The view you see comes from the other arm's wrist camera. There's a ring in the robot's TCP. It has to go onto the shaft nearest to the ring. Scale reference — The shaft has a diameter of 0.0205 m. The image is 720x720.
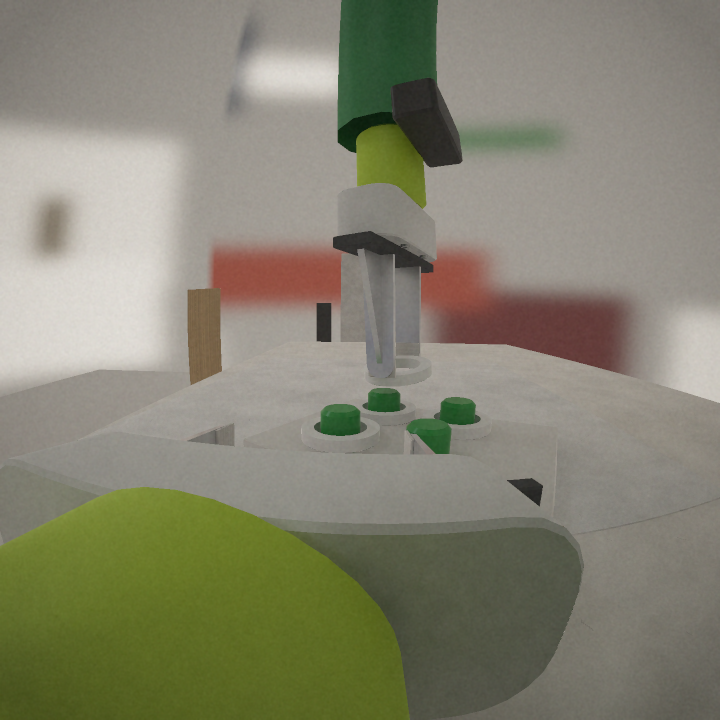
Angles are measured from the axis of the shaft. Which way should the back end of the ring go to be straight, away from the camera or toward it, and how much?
Away from the camera, 8 degrees.
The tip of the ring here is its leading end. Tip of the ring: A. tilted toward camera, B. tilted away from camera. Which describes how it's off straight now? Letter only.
B
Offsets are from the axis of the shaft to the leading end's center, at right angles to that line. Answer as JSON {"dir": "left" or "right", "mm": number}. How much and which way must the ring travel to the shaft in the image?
{"dir": "left", "mm": 8.3}
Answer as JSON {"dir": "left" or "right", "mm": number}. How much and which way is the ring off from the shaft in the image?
{"dir": "right", "mm": 8.3}
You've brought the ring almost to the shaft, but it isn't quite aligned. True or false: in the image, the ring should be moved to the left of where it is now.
True
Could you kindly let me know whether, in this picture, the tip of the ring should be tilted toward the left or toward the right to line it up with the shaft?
The tip should be tilted toward the left.
